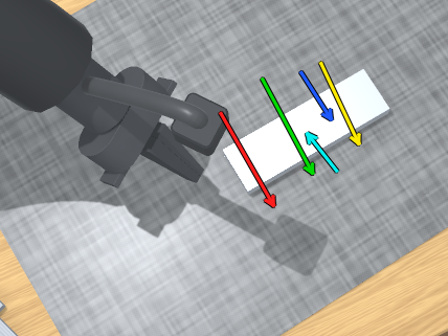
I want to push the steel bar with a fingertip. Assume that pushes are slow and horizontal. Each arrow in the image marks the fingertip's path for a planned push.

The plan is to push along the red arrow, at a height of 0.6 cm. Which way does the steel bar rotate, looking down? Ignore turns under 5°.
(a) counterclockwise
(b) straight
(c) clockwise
a

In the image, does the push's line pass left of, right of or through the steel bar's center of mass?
Left of it

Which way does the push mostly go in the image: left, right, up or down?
down

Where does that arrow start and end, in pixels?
From [220, 113] to [273, 205]
